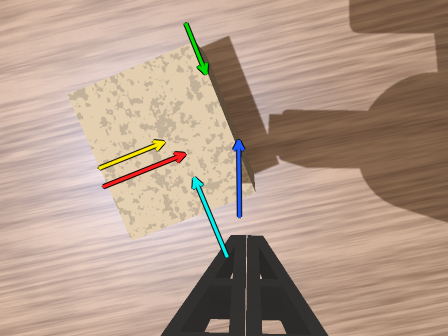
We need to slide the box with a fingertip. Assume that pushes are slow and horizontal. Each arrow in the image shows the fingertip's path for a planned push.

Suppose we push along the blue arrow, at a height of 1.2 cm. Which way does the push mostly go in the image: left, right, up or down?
up

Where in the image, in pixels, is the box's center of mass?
[172, 139]

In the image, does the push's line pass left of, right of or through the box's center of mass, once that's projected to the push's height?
Right of it

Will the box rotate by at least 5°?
Yes.
